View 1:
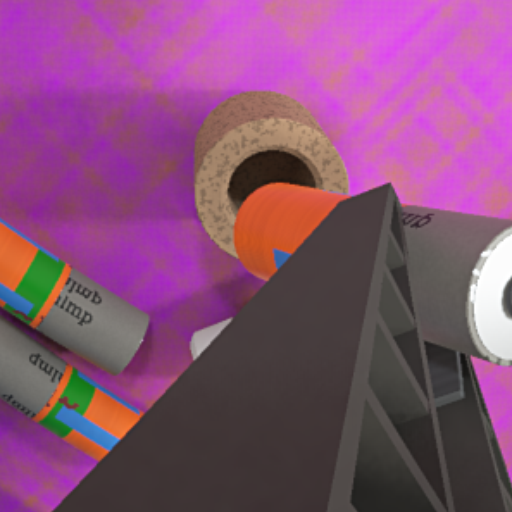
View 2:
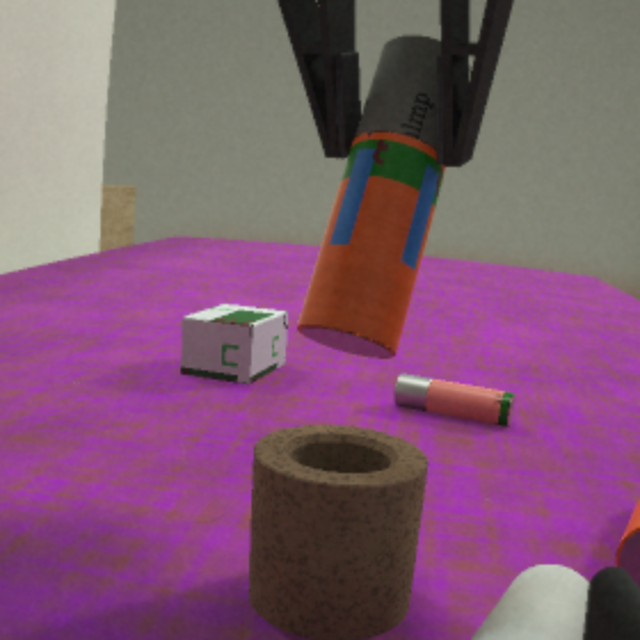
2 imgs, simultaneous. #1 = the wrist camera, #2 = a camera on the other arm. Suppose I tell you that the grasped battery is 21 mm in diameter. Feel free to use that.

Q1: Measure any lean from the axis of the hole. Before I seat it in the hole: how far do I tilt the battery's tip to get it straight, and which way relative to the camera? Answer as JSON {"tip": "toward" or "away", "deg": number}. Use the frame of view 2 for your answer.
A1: {"tip": "away", "deg": 23}
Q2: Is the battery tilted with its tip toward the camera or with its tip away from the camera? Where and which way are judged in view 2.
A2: It's tilted 23° with its tip toward the camera.
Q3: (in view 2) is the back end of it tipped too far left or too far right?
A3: right
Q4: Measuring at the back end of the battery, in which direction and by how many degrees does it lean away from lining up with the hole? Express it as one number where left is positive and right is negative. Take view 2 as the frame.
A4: -11°
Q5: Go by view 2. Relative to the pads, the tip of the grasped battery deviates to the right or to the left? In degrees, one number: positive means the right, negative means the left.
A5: -1
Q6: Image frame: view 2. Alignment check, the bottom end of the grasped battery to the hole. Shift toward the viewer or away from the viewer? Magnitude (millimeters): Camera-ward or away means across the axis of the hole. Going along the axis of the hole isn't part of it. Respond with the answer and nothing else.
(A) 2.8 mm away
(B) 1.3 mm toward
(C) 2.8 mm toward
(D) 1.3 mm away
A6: D
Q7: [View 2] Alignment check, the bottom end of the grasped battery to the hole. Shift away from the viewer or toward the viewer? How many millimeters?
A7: Away, 1.3 mm
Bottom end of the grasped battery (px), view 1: [277, 232]
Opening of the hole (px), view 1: [272, 195]
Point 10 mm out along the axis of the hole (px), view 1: [277, 208]
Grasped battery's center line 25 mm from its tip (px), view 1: [343, 250]
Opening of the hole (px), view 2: [341, 451]
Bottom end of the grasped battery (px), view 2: [345, 343]
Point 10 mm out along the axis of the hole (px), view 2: [345, 407]
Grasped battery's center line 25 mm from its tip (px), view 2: [377, 232]
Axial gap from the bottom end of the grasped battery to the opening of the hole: 23.9 mm
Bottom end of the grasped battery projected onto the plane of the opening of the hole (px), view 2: [336, 453]
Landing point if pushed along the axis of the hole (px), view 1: [266, 196]
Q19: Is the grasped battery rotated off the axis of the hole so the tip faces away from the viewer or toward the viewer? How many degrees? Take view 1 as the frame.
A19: Away, 4 degrees
